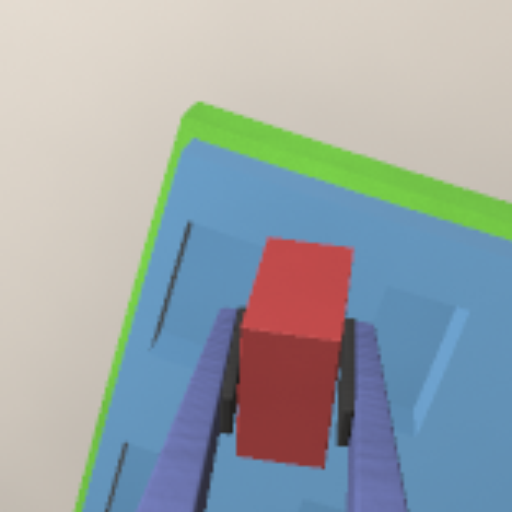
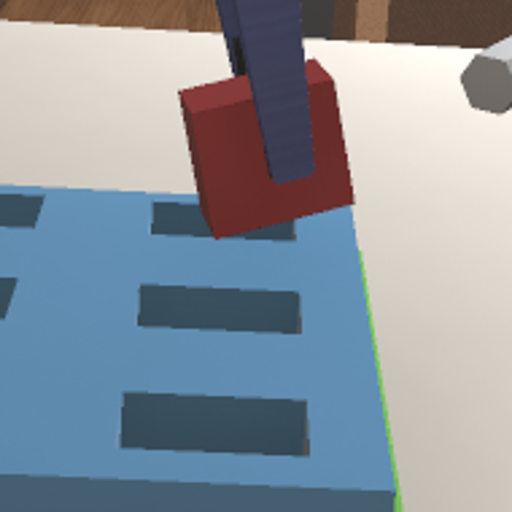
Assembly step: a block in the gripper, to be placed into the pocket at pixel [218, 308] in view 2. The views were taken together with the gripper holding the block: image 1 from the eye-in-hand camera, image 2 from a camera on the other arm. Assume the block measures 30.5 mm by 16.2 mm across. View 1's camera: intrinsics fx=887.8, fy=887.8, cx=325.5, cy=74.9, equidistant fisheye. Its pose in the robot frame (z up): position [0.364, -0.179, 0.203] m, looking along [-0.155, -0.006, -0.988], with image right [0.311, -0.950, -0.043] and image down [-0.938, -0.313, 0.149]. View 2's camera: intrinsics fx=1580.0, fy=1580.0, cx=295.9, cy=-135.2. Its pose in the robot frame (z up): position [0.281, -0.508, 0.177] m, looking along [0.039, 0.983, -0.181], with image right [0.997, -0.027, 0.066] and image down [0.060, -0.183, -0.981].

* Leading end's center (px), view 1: (304,307)
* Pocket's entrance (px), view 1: (402,364)
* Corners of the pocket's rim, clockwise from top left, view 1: (387,285), (469,310), (416,437), (337,414)
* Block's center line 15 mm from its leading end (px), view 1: (294,355)
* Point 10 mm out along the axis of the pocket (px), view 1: (404,386)
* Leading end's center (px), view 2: (277,208)
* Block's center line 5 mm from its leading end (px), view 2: (273,186)
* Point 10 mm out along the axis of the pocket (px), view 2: (221,261)
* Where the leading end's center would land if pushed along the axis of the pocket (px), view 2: (273,258)
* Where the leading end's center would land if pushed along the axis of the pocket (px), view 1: (308,285)
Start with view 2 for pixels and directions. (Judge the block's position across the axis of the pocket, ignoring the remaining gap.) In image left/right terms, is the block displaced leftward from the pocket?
No
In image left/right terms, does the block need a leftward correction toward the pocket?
Yes
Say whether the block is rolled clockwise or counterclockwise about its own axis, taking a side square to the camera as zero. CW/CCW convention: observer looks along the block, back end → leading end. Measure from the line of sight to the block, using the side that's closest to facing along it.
Counterclockwise
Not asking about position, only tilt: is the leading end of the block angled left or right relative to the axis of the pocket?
Right
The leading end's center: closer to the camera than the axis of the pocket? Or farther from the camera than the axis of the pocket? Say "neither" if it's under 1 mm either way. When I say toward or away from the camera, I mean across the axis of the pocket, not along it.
Farther
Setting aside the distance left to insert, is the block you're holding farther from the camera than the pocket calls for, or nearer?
Farther
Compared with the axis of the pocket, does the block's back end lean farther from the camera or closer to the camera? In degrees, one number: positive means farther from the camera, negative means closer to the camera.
-1
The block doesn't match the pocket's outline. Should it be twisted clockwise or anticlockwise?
clockwise
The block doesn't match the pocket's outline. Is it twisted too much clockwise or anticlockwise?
anticlockwise
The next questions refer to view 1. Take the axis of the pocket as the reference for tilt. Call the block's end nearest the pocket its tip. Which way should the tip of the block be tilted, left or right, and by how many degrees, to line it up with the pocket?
Left, 3 degrees
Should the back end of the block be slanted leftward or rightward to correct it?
It should be slanted rightward.
